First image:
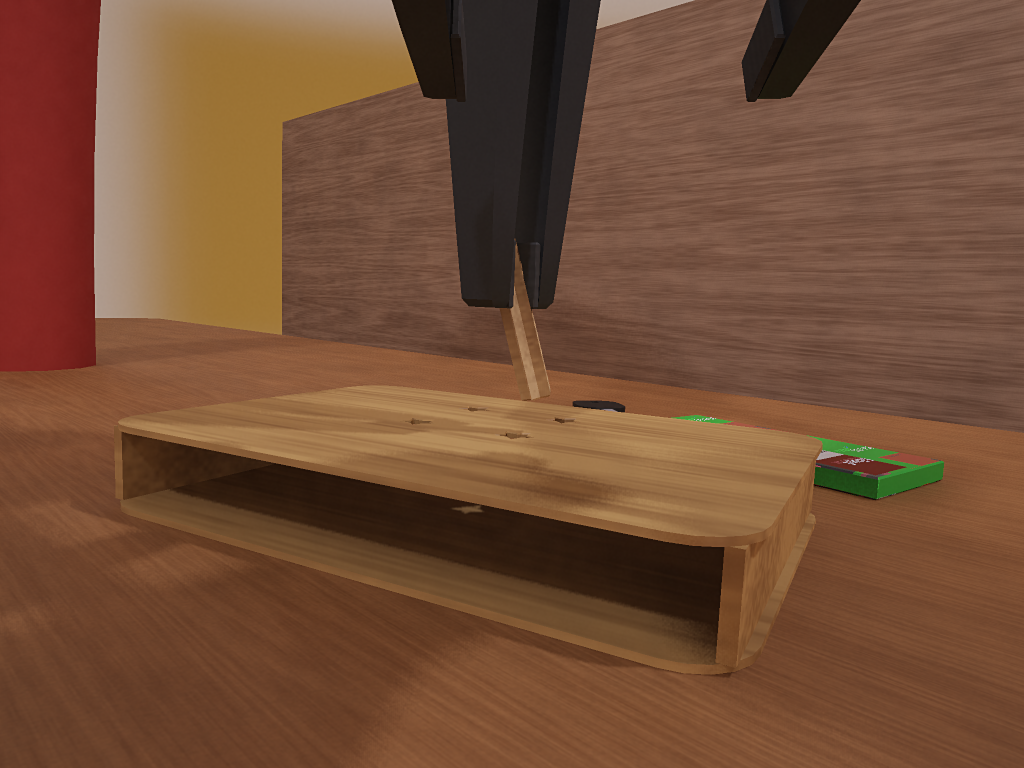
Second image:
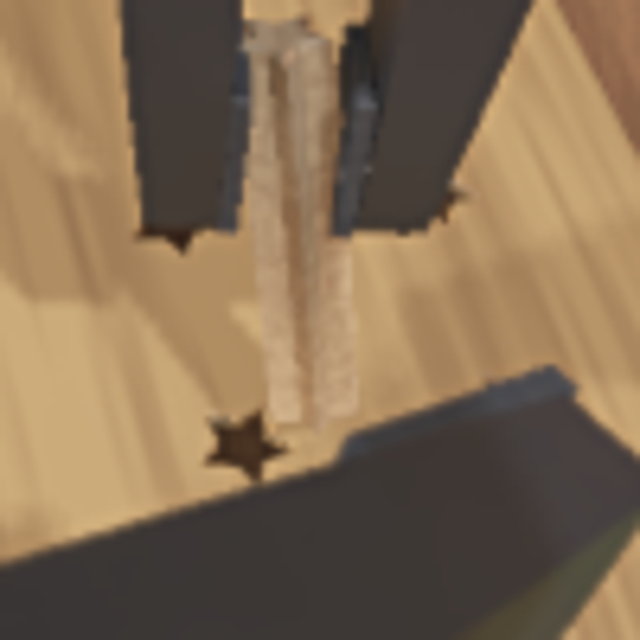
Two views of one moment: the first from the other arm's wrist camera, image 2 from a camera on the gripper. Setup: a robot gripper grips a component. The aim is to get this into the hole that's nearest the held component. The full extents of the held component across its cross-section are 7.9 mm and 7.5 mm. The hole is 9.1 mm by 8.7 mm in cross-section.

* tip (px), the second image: x=314, y=411
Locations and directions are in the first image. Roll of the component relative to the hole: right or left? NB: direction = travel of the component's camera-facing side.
left
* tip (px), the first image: x=538, y=398
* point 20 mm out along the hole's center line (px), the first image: x=518, y=353
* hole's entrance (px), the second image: x=245, y=443
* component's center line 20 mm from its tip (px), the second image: x=300, y=234
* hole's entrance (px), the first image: x=515, y=435
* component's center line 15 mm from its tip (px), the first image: x=524, y=338
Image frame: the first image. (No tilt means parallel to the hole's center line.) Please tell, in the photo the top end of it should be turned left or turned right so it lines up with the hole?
right
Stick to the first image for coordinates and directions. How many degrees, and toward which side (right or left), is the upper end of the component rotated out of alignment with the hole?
16° to the left
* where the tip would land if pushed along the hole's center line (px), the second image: x=302, y=465
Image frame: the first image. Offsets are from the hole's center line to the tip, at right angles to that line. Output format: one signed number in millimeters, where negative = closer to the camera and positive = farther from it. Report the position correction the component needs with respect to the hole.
-3
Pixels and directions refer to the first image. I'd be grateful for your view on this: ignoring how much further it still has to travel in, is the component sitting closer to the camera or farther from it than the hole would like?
farther
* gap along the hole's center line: 9 mm
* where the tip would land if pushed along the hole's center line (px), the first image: x=536, y=434
